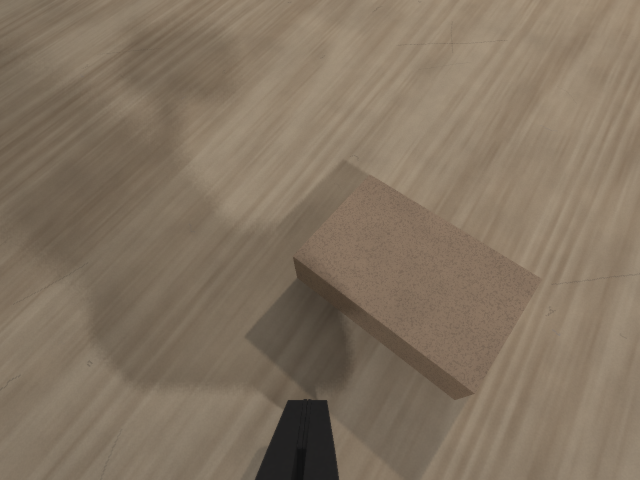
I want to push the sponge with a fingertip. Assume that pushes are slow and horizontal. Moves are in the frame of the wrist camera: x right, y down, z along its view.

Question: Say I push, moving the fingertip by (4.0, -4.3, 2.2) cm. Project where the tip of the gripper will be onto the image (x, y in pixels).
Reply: (387, 308)

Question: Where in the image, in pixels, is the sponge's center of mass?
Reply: (409, 278)

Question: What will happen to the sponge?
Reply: It slides along with almost no turn.
